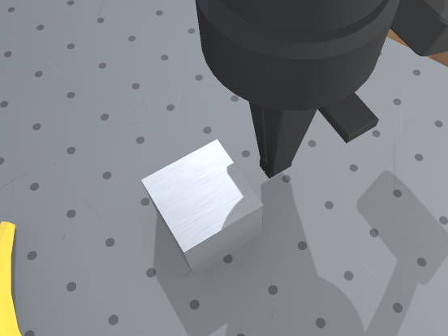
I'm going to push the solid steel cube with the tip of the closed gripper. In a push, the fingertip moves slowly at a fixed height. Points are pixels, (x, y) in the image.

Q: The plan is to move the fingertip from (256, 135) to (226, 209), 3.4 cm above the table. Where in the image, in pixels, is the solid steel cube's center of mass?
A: (205, 208)

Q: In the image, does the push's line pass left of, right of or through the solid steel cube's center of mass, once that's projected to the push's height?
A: Right of it

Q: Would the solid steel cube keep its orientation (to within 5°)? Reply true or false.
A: false
